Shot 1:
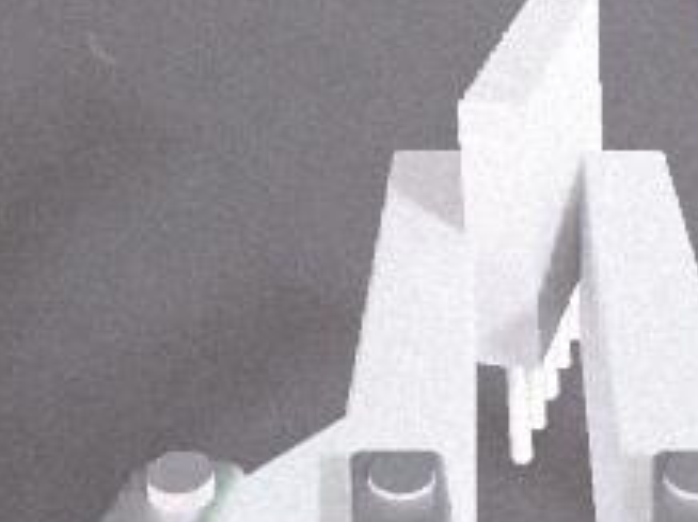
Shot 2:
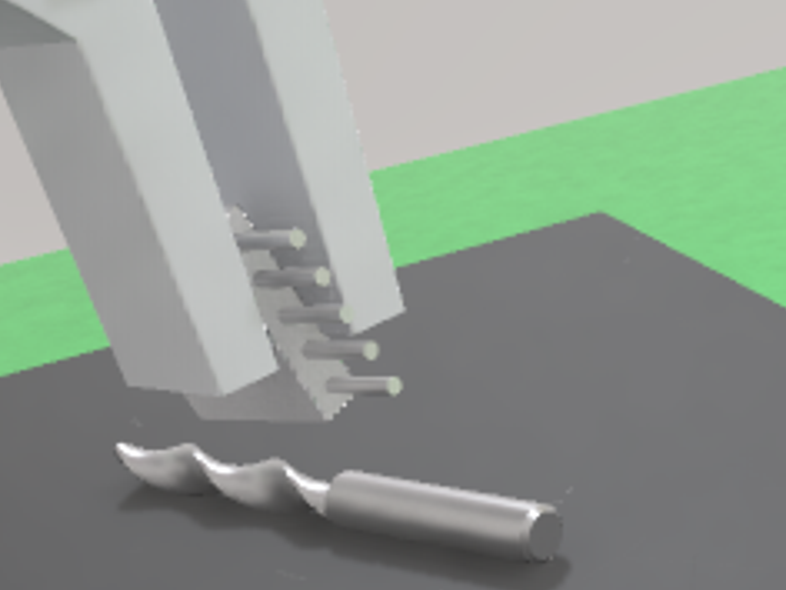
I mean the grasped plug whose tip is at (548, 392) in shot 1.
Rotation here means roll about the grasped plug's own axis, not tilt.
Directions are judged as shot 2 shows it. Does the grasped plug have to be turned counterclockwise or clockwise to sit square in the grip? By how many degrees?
16.0° clockwise
